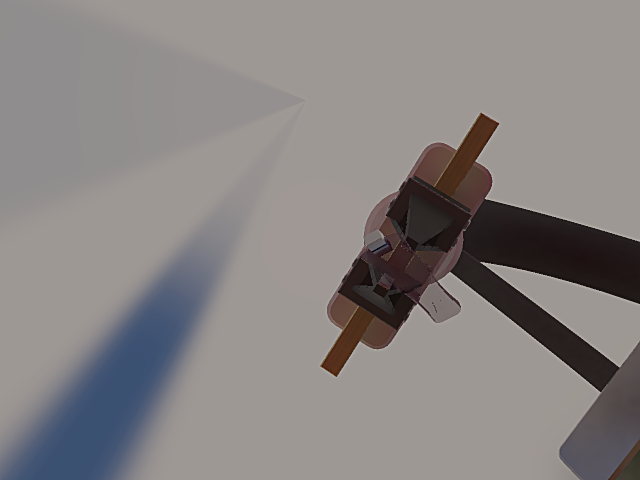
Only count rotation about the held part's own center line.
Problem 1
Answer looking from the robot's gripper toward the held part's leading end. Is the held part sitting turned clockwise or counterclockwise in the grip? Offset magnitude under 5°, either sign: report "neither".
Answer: counterclockwise

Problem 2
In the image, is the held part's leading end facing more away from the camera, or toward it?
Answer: toward
